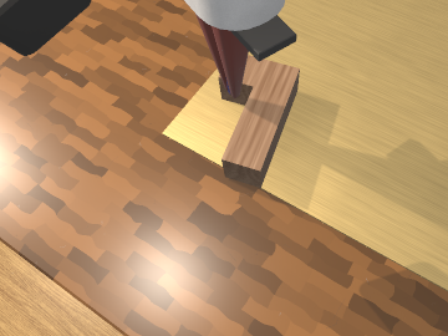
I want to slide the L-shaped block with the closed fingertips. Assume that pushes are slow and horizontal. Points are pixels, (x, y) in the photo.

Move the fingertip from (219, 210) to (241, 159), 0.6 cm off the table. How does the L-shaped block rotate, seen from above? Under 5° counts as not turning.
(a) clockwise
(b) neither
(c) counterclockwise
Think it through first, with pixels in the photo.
In the photo, it goes mostly up.
The center of mass is at (258, 111). Projected to the push's height, it's at (258, 117).
The push's line passes through the center of mass.
Pushing up, through the center of mass, slides it with almost no turn.
Answer: b
